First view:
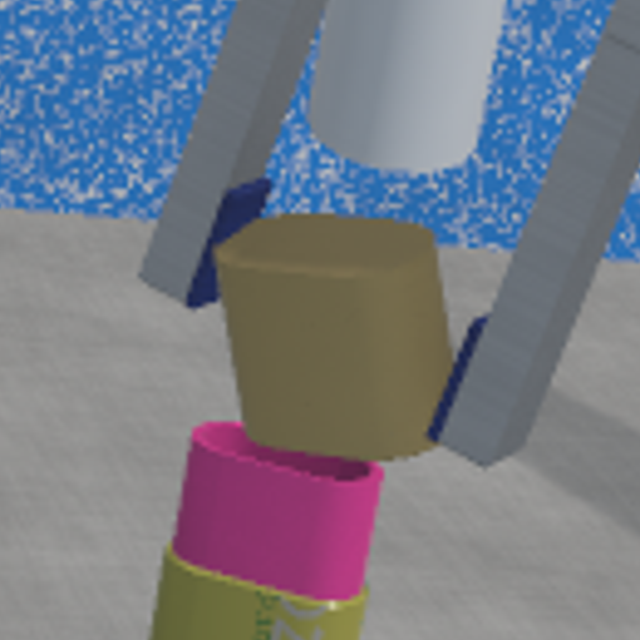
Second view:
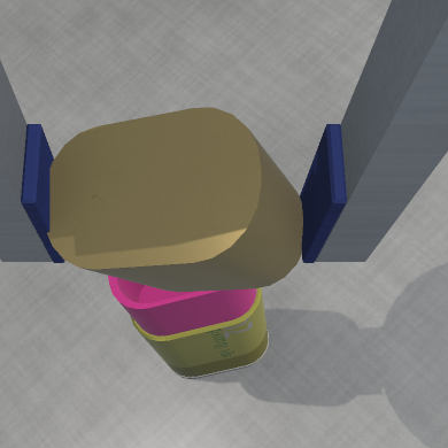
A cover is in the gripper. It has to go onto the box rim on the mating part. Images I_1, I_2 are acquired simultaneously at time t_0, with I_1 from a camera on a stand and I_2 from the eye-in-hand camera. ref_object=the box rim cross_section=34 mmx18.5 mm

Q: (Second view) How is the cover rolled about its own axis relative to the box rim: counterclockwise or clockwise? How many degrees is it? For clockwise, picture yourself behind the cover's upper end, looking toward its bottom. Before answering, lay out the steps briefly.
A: Across its bottom, its midline runs from (215, 290) to (217, 180)
Matched to the box rim, that would run from (229, 288) to (203, 184)
So it's rolled about 16° clockwise
Answer: clockwise, 16°
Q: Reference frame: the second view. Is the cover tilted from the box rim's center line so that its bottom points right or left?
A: right
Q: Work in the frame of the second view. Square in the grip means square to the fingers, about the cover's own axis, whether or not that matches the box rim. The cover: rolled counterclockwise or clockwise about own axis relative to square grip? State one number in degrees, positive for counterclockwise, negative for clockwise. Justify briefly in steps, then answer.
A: Across its bottom, its midline runs from (215, 290) to (217, 180)
Square in the fingers, that would run from (216, 290) to (216, 181)
So it's rolled about 1° clockwise
Answer: -1
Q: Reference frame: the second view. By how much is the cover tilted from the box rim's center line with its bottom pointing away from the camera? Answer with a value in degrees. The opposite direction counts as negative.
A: 9
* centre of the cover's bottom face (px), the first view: (352, 425)
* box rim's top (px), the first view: (287, 452)
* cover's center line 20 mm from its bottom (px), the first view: (335, 319)
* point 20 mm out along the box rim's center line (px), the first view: (307, 343)
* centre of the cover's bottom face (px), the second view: (216, 235)
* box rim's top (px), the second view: (177, 263)
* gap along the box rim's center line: 7.8 mm
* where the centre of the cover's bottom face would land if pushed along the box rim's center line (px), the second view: (220, 251)
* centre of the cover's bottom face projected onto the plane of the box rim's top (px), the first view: (344, 467)
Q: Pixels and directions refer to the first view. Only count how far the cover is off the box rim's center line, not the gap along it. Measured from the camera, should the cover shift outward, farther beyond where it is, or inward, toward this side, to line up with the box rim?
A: Outward
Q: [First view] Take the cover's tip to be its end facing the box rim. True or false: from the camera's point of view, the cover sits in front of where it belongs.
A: True
